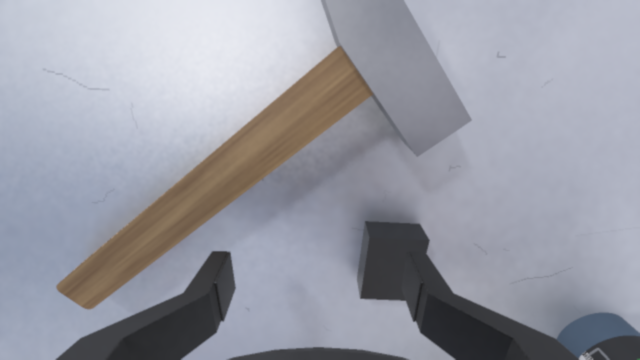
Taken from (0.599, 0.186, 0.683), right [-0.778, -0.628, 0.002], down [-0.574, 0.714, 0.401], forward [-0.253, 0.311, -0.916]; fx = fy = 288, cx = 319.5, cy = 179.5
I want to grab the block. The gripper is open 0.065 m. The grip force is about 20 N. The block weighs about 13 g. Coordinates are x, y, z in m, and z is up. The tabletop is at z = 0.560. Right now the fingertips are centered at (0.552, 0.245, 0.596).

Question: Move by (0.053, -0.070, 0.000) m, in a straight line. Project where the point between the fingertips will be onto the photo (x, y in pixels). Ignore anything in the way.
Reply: (327, 1)

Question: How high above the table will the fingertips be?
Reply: 0.036 m

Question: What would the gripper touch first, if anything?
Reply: Nothing

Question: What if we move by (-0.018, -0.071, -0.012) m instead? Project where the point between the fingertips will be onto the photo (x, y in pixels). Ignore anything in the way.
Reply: (483, 150)

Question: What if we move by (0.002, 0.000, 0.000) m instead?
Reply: (313, 267)
